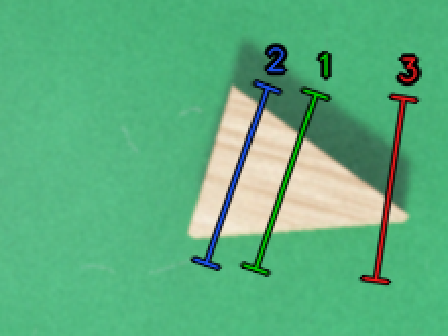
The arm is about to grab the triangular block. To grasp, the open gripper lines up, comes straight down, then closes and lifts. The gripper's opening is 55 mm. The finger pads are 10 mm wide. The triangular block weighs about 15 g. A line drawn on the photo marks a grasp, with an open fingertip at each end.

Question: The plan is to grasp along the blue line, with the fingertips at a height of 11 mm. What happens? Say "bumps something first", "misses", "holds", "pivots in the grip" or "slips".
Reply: holds
